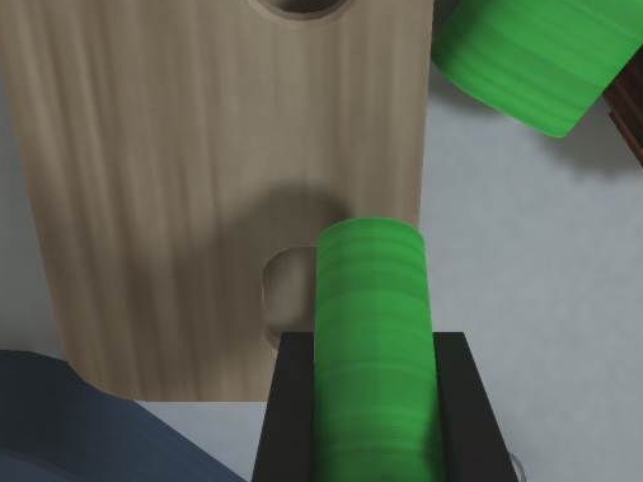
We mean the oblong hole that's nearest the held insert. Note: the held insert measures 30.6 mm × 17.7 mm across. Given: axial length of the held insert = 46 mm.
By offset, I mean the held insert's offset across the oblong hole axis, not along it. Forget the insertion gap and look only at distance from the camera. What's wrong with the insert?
Too close to the camera.
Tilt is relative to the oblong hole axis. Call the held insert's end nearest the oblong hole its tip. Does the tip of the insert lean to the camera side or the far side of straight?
It leans to the camera side, by 18°.
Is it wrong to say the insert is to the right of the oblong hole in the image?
No
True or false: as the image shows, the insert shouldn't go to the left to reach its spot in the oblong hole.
False
